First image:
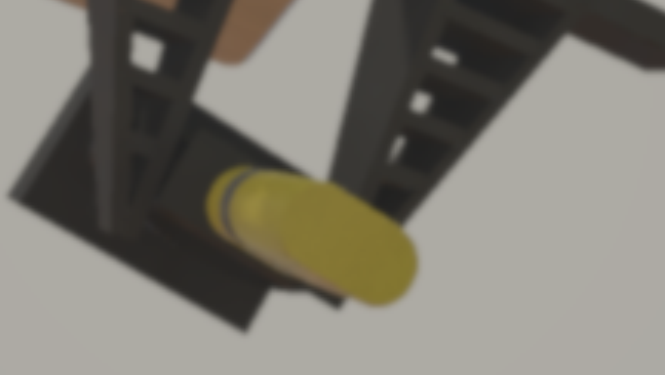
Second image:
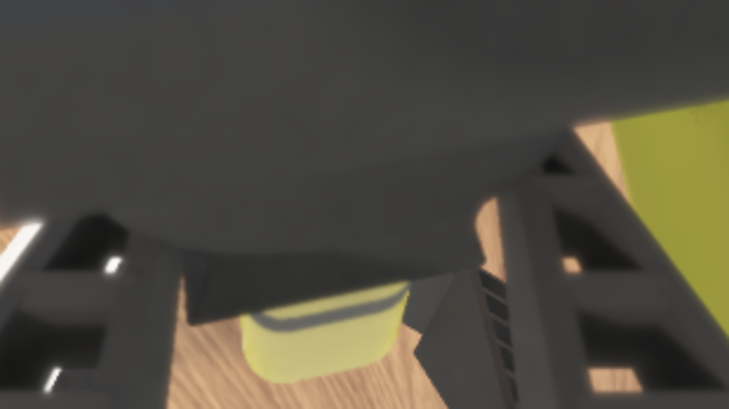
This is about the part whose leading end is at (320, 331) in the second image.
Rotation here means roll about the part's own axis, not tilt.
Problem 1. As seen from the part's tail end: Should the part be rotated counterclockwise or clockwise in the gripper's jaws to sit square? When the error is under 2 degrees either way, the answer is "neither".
Clockwise
